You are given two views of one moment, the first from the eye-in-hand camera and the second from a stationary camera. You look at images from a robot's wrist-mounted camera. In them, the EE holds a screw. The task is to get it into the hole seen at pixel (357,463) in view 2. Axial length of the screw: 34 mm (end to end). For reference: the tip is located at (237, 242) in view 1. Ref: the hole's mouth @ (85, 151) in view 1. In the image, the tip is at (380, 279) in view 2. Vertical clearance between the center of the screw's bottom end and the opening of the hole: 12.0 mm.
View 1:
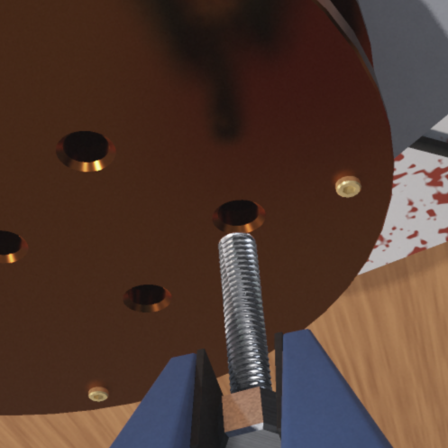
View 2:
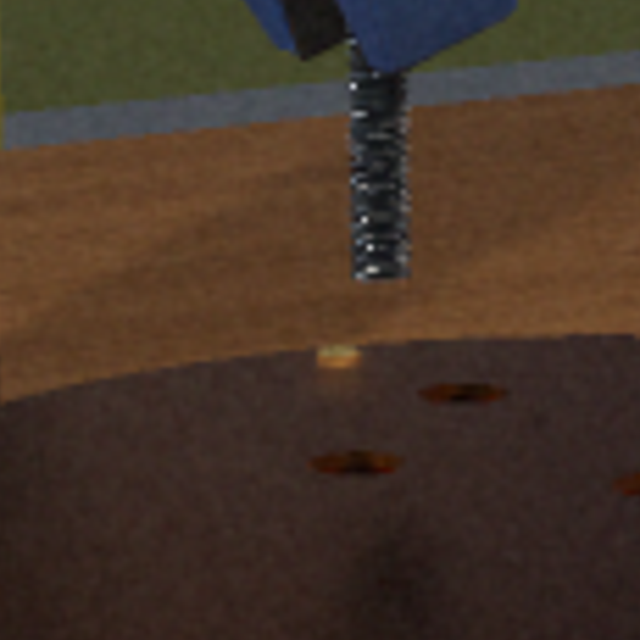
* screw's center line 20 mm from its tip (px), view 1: (247, 353)
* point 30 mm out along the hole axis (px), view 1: (79, 314)
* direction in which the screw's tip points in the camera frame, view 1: [-0.09, -0.77, 0.63]
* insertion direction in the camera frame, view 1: [-0.08, -0.77, 0.64]
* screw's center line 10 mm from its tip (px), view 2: (379, 174)
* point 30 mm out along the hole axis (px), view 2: (351, 131)
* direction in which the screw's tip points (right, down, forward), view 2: [0.00, 0.96, 0.26]
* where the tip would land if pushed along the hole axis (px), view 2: (382, 403)
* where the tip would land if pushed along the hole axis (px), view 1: (232, 184)

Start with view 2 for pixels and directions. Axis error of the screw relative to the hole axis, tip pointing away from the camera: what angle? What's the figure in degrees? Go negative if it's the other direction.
0

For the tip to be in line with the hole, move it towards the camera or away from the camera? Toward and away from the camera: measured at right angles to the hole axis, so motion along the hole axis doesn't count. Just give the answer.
towards

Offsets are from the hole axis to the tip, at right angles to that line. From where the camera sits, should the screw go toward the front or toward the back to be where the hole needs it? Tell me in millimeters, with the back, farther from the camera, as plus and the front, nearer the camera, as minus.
-24.4 mm
